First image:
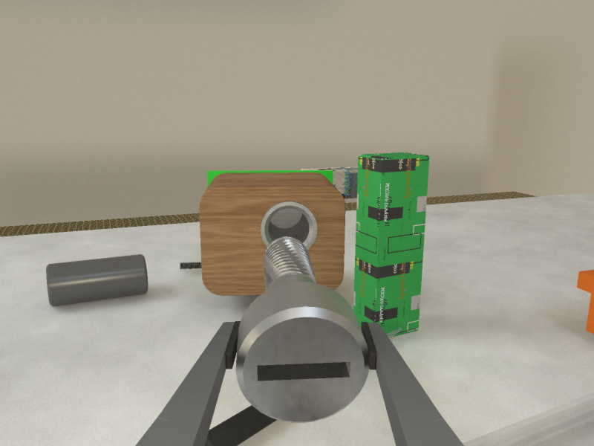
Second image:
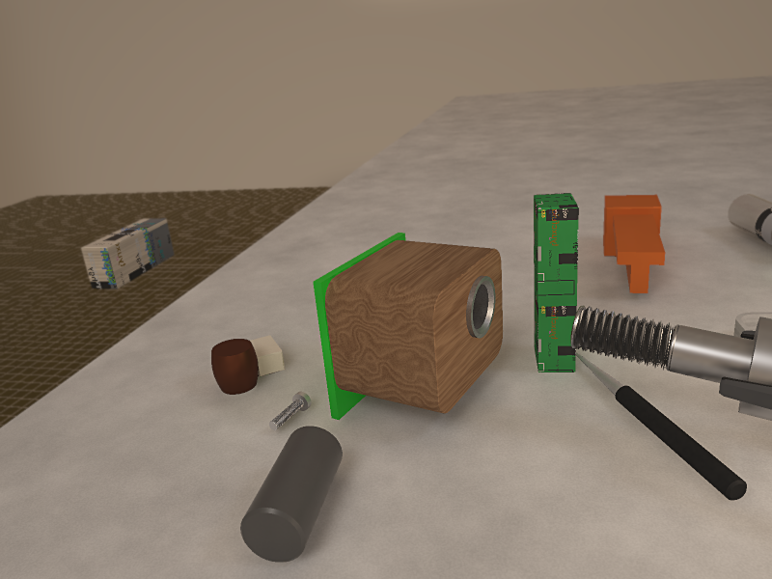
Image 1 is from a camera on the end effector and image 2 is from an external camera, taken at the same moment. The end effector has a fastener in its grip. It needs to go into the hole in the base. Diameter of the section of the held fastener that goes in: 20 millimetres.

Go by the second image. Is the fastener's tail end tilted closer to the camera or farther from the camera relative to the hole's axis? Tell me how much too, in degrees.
Farther, 2.6°
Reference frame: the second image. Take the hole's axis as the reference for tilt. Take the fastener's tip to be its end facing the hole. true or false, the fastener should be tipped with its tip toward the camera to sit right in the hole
false
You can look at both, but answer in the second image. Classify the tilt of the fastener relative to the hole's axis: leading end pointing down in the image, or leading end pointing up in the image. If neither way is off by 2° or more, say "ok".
Up
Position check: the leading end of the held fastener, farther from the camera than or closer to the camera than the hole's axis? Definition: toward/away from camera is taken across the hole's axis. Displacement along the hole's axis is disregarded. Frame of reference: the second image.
Closer
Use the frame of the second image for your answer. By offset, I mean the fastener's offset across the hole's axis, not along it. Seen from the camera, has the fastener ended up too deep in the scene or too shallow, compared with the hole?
Too shallow
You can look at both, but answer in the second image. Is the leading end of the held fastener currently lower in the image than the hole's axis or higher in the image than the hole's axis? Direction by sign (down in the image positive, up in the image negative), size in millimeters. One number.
+3
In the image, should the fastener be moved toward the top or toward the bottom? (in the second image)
Top
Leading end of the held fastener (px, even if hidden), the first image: [286, 257]
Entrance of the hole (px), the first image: [289, 229]
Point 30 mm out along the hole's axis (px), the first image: [292, 245]
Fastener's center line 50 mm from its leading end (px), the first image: [294, 311]
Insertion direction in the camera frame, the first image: [-0.08, -0.23, 0.97]
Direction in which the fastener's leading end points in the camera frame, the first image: [-0.09, -0.32, 0.94]
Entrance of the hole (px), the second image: [483, 307]
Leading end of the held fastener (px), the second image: [576, 326]
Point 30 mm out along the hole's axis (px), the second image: [545, 315]
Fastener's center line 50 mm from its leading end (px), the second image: [702, 354]
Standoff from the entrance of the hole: 45 mm
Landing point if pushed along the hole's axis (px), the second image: [480, 312]
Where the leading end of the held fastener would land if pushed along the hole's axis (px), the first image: [281, 231]
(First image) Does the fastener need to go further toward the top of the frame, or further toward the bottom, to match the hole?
Further toward the top
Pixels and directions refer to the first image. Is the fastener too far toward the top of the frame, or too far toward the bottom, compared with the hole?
Too far toward the bottom
